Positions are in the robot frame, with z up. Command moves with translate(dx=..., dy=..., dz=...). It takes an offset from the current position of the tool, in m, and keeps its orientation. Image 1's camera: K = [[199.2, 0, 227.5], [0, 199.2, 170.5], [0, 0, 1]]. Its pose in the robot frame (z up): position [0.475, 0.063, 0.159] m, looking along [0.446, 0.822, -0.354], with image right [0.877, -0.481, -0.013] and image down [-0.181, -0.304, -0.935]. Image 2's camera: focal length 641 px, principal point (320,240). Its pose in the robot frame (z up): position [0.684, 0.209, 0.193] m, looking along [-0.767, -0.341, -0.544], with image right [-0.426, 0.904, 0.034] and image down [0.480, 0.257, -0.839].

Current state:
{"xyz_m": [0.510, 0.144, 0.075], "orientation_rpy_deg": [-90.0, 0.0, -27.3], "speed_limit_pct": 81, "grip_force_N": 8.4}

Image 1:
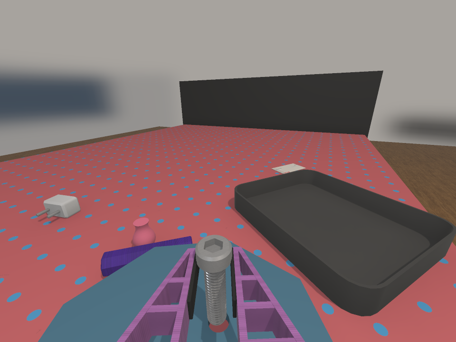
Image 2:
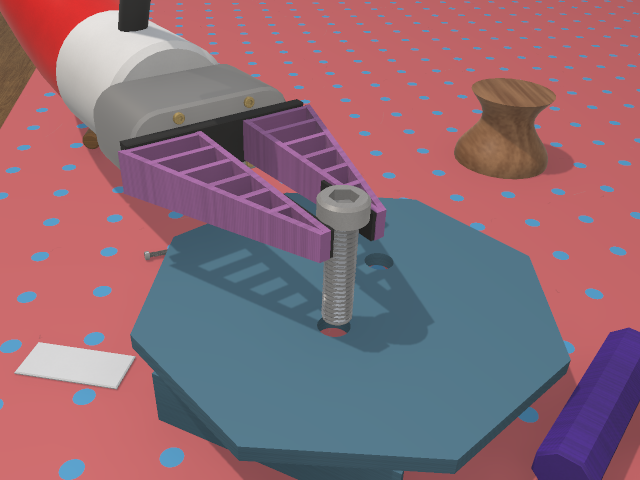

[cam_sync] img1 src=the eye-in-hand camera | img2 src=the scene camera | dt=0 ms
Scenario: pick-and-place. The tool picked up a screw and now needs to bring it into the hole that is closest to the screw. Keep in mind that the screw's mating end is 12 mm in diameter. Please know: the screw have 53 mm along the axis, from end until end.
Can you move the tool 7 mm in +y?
translate(dx=0.000, dy=0.007, dz=0.000)
